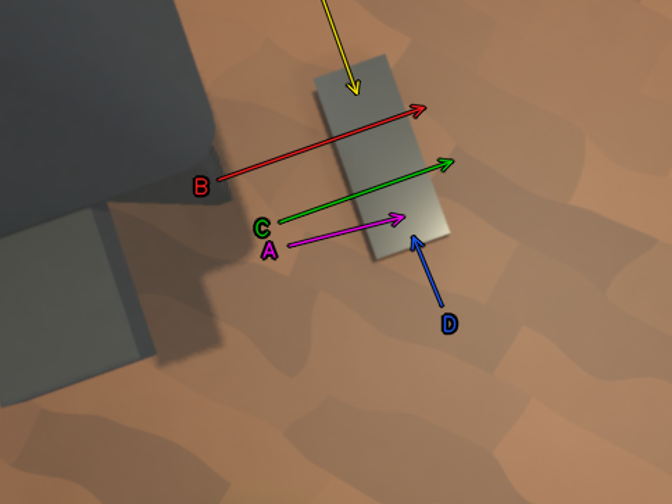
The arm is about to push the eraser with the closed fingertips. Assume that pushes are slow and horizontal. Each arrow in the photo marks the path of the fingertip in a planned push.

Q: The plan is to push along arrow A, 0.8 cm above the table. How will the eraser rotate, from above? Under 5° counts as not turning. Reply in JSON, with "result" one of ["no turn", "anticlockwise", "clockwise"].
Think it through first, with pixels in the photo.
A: The push goes from (289, 245) to (402, 217).
In the photo, it goes mostly right.
The center of mass is at (382, 160).
The push's line passes below the center of mass.
Pushing right, below the center of mass, turns it counterclockwise.
Answer: {"result": "anticlockwise"}
